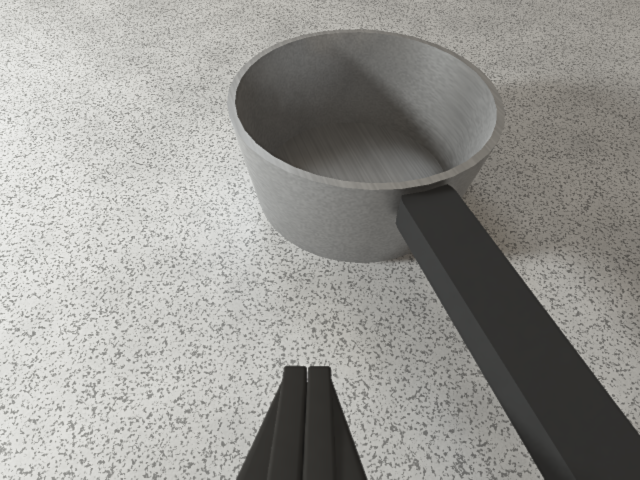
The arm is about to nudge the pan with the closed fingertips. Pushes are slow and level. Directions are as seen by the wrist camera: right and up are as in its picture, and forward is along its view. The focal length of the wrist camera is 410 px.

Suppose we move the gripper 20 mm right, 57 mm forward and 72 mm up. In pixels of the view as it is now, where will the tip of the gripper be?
[360, 164]

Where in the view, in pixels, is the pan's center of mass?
[363, 162]

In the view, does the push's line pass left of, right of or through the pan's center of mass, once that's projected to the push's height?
Through it

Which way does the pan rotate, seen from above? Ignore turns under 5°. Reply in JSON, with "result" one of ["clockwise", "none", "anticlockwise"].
{"result": "none"}
